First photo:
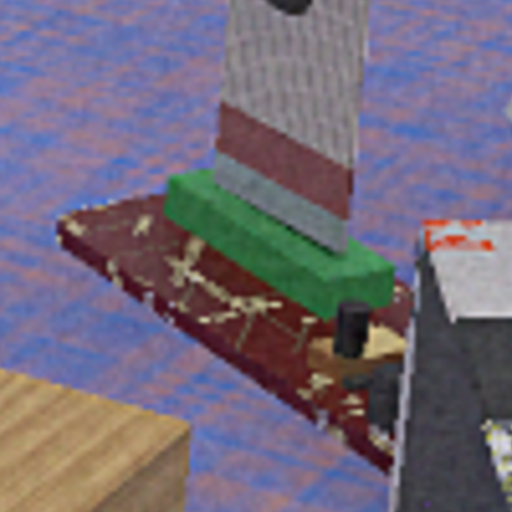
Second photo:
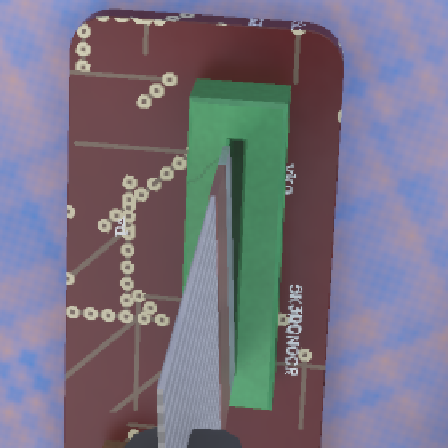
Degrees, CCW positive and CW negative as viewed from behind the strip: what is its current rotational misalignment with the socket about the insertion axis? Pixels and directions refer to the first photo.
3°
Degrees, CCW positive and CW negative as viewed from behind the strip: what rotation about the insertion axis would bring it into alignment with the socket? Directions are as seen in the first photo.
-3°
